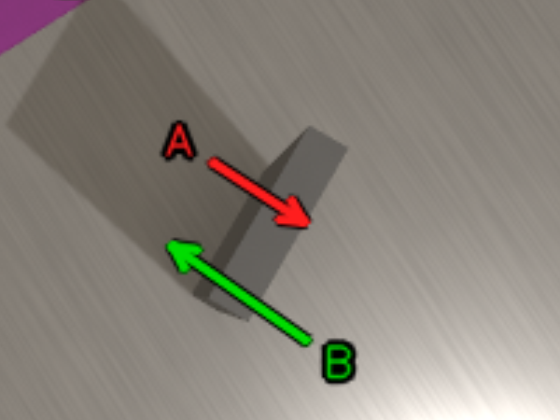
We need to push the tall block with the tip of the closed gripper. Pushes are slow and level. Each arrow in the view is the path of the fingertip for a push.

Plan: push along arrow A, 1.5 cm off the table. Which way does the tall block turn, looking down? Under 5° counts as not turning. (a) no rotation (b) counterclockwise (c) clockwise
c
